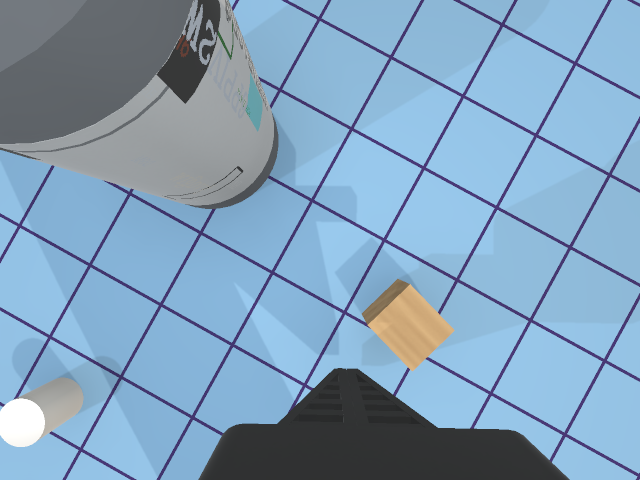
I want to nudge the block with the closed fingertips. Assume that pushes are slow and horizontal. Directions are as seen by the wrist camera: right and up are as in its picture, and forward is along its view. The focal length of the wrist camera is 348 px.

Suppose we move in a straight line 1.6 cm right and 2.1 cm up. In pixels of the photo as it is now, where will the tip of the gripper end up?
(384, 329)

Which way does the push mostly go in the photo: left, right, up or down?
up

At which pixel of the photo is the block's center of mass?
(404, 321)

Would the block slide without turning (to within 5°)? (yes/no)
no
